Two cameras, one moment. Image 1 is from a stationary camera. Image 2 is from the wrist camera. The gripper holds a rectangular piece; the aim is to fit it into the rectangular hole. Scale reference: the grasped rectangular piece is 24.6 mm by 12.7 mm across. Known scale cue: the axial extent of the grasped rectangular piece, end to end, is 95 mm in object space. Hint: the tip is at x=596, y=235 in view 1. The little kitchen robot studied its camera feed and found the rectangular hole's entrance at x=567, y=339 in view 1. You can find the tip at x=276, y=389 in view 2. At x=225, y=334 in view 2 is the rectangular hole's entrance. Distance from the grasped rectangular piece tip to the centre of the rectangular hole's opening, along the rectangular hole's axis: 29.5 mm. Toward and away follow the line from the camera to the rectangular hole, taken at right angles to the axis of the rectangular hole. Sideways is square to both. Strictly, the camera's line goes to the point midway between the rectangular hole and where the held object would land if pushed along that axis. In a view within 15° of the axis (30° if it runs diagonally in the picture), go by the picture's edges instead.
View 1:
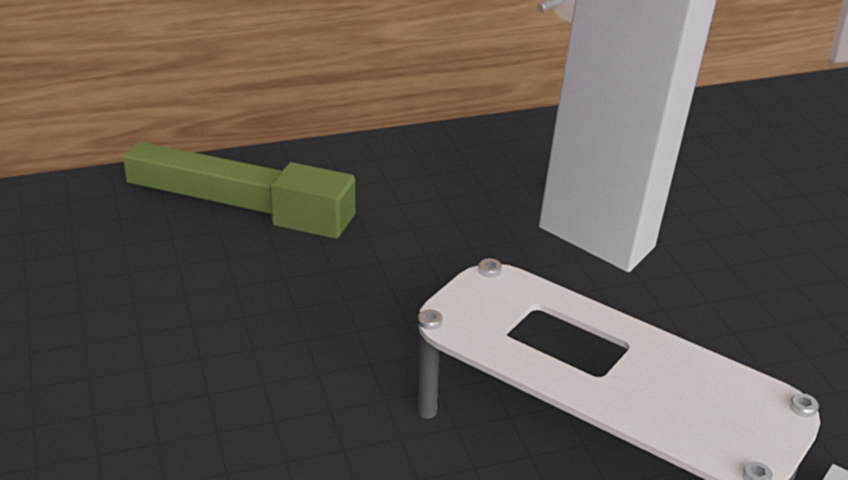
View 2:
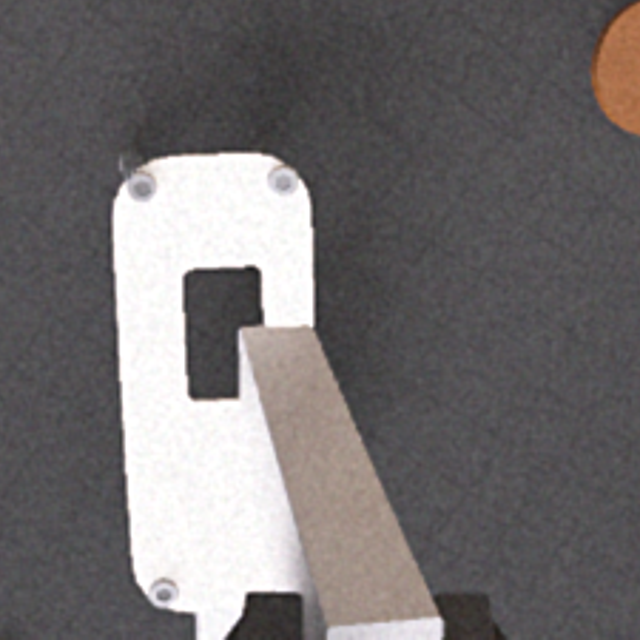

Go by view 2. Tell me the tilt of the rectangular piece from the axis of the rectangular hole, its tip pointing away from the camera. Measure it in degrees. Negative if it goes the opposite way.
-3

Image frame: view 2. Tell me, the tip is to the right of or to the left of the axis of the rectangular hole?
Right

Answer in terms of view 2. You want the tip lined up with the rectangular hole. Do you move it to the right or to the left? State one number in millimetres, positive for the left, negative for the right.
3.6

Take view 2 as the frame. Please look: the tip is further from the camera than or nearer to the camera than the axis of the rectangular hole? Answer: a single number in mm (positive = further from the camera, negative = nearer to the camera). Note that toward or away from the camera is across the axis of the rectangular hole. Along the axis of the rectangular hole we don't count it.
3.8

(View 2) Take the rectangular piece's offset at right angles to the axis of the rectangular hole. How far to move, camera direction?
3.8 mm toward the camera.

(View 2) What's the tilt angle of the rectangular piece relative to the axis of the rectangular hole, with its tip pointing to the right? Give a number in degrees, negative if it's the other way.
5
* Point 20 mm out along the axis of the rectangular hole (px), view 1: x=575, y=274
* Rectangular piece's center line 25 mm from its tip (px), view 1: x=614, y=148
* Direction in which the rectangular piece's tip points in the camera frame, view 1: [-0.06, 0.75, 0.65]
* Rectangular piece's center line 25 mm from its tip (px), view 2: x=295, y=450
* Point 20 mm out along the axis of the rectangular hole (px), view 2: x=240, y=365
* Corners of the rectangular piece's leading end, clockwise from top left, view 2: x=239, y=326, x=312, y=324, x=311, y=449, x=240, y=452
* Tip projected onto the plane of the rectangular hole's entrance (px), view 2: x=249, y=342
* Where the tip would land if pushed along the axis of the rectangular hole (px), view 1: x=583, y=332

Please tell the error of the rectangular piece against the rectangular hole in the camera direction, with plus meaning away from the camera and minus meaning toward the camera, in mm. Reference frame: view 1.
+3.5 mm

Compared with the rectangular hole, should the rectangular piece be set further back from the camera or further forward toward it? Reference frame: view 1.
Further forward

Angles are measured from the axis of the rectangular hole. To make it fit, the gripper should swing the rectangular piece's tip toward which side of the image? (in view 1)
Right

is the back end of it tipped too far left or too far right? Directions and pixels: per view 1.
right
